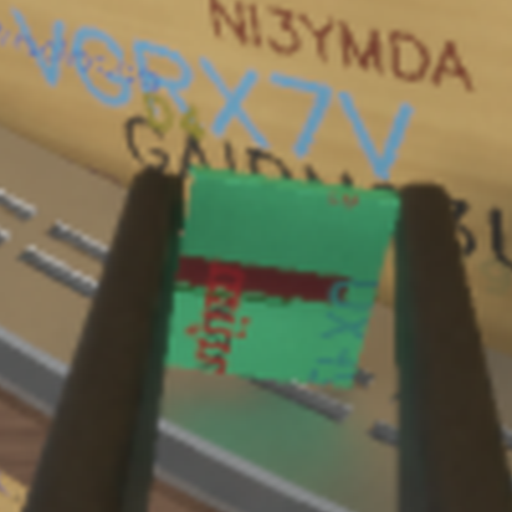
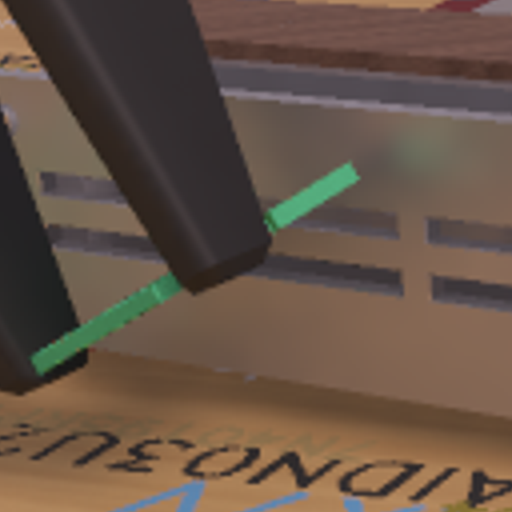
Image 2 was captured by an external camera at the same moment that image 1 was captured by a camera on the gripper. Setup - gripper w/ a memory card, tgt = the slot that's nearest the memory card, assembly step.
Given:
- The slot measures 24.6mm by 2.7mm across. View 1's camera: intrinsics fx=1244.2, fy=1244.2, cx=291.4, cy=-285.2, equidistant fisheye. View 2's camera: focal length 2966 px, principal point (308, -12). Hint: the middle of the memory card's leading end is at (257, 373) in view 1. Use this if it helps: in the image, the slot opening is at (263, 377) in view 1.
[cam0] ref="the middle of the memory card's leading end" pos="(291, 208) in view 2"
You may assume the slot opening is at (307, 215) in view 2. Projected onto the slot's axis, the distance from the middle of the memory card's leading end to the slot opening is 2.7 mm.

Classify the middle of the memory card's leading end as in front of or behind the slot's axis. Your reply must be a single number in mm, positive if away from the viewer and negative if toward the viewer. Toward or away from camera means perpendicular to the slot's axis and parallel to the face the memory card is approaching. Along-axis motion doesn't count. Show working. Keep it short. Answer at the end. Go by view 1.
View 1: leading end at (257, 373), slot at (263, 377)
View 2: leading end at (291, 208), slot at (307, 215)
Let g be the gap along the axis, d the offset away from view 1's camera, and s the offset to the right in view 1
s ≈ -0.7 mm
In view 1 it looks 0.6 mm out along the axis: 0.61 g + 0.79 d = 0.6
In view 2 it looks -1.4 mm across the axis (down is positive): 0.99 d + 0.13 s = -1.4
Solving: g = 2.7 mm, d = -1.3 mm
Answer: -1.3

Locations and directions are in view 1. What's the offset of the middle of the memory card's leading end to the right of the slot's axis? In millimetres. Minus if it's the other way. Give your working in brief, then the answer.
Leading end at (257, 373), slot at (263, 377)
Gap along the axis ≈ 2.7 mm
Pushed straight in, it lands at (257, 385)
Its miss has a component of 5.7 px to the left
Scale that way ≈ 7.71 px/mm
Offset = 5.7 / 7.71 = 0.7 mm
Answer: -0.7

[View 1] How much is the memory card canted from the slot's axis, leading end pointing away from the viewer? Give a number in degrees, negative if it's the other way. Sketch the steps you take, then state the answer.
Leading end at (257, 373)
30 mm back along its center line: (294, 197)
If it were straight, that would be at (262, 213)
The difference has a component of 20.0 px away from the viewer
At about 5.97 px/mm, that's 20.0 / 5.97 = 3.4 mm
Its rear end leans asin(3.4 / 30) = 7° that way, so its leading end points toward the viewer
Answer: -7

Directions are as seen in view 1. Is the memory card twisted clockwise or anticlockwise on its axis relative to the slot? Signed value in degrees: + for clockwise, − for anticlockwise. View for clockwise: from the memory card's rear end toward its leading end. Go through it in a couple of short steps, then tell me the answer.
Across its leading end, its midline runs from (164, 360) to (349, 383)
Matched to the slot, that would run from (180, 332) to (339, 413)
So it's rolled about 29° anticlockwise
Answer: -29

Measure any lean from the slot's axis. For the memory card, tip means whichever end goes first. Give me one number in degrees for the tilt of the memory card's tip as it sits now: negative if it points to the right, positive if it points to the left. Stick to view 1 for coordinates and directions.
+7°

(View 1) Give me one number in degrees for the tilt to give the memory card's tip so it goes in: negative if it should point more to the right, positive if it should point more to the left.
-7°
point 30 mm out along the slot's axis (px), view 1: (268, 221)
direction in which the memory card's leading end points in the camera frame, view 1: [-0.15, 0.95, 0.26]
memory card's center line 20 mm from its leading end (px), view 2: (170, 283)
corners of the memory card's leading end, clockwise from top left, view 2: (225, 236), (350, 161), (360, 178), (235, 252)
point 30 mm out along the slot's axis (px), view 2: (129, 289)
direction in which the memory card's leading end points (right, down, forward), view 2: [0.63, -0.34, 0.70]
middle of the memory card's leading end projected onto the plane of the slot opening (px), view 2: (306, 202)
